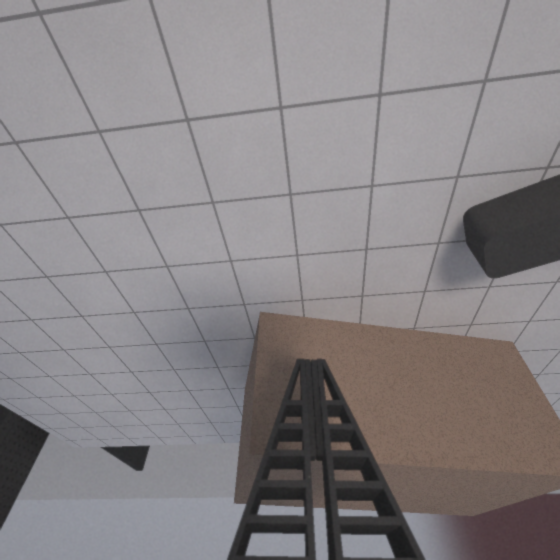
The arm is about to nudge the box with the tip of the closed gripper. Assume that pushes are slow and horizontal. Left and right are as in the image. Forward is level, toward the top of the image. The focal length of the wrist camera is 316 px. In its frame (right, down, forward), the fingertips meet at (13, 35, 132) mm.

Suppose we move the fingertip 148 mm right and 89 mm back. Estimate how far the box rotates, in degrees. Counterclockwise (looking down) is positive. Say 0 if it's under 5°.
-11

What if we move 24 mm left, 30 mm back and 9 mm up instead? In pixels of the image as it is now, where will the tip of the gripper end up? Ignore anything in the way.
(256, 412)

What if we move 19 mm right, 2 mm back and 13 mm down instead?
(351, 341)

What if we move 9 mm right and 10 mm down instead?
(329, 341)

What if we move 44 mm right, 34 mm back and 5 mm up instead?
(398, 411)

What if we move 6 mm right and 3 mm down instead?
(323, 357)

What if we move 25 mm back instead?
(306, 390)

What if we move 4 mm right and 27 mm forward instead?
(327, 323)

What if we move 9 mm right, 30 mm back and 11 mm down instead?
(323, 375)
